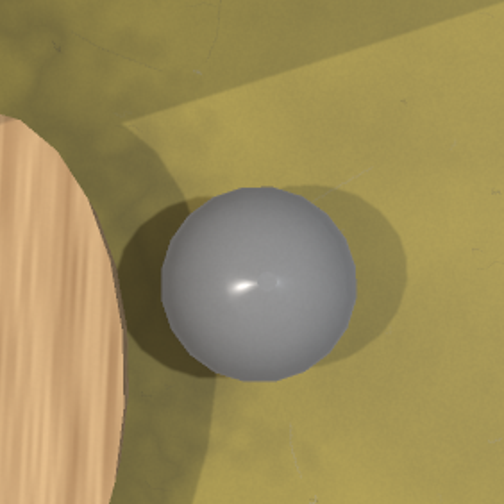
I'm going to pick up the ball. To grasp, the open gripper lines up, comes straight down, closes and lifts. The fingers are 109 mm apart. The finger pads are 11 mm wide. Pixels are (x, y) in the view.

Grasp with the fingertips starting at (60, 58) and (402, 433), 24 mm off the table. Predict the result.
It's held firmly, and lifts cleanly.
